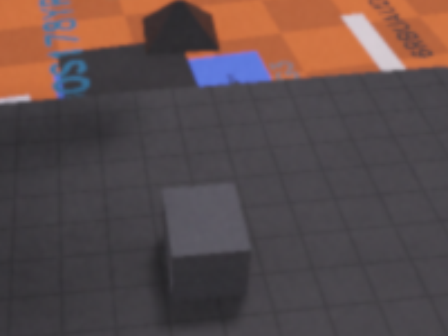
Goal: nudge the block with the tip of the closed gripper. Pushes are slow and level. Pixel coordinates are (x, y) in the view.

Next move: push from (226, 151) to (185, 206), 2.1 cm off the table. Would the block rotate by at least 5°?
Yes.

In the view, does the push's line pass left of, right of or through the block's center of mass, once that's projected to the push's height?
Left of it

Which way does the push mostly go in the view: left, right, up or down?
down
